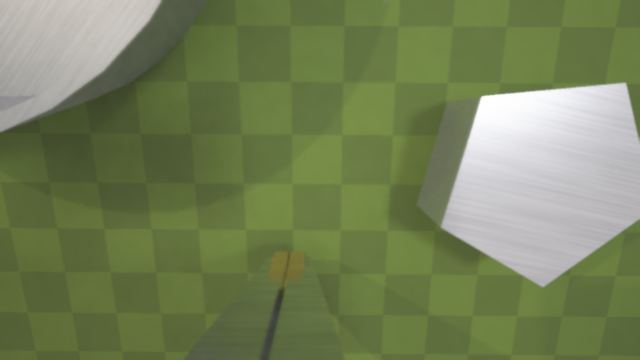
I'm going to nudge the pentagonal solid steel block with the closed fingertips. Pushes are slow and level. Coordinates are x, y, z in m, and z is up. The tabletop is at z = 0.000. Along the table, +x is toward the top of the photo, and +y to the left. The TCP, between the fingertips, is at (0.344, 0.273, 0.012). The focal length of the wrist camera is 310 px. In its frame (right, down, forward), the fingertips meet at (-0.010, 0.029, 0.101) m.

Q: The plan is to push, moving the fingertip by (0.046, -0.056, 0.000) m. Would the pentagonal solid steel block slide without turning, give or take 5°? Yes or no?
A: No

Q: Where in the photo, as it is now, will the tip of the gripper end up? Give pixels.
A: (477, 126)

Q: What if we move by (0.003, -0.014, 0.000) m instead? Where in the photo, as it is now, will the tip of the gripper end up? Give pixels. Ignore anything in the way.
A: (334, 262)
